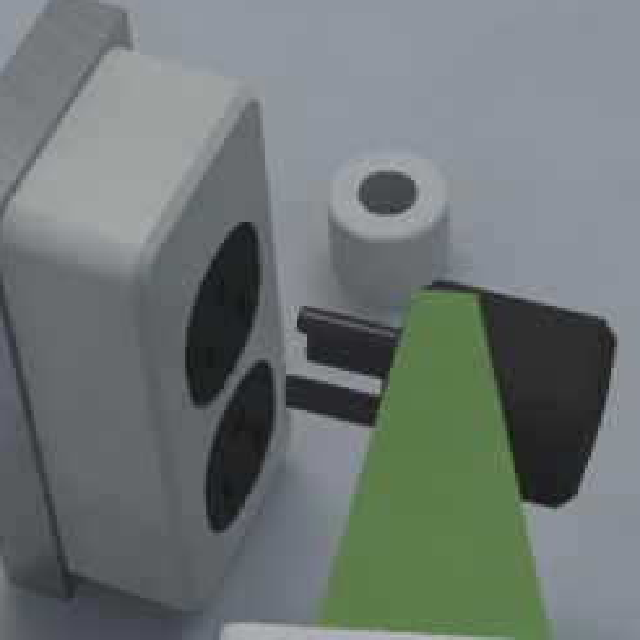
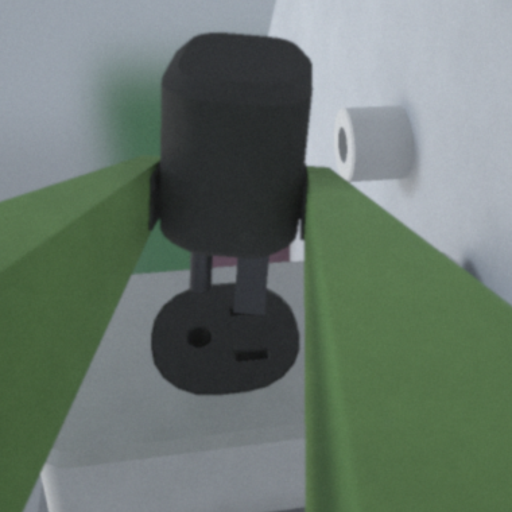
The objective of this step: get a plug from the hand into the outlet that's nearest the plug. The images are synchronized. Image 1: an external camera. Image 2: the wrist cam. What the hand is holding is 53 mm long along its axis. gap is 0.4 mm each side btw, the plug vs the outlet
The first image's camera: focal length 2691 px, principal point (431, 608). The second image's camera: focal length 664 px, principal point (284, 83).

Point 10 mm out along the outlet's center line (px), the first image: (276, 331)
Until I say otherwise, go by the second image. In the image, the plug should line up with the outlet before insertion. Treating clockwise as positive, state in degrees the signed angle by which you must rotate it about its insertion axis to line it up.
-12°
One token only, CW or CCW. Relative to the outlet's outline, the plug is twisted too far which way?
CW
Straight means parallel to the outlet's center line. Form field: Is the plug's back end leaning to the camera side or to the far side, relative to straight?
The back end leans 7° to the far side.
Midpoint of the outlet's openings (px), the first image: (224, 315)
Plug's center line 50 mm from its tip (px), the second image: (240, 72)
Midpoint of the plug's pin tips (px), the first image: (297, 344)
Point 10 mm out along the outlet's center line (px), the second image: (226, 301)
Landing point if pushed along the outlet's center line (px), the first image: (221, 320)
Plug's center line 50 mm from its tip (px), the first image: (576, 412)
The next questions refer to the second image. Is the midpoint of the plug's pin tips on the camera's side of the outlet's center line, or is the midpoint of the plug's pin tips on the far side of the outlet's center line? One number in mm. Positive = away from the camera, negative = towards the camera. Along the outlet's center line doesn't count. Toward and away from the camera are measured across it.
-1.0
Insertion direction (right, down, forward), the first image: [-0.93, -0.31, 0.22]
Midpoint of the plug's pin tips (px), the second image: (227, 290)
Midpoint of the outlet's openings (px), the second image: (225, 333)
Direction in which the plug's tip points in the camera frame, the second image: [-0.08, 0.93, 0.37]
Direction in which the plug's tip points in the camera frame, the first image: [-0.96, -0.25, 0.12]
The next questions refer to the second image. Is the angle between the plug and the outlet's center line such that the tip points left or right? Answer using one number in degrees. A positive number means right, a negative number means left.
-2
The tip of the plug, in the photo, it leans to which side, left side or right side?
left
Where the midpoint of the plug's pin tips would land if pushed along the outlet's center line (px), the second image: (227, 337)
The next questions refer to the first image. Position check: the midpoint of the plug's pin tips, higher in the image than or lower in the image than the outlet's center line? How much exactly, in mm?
Lower, 1.0 mm
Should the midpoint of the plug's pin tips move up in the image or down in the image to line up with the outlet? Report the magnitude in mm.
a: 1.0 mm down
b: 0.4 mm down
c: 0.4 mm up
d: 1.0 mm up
d
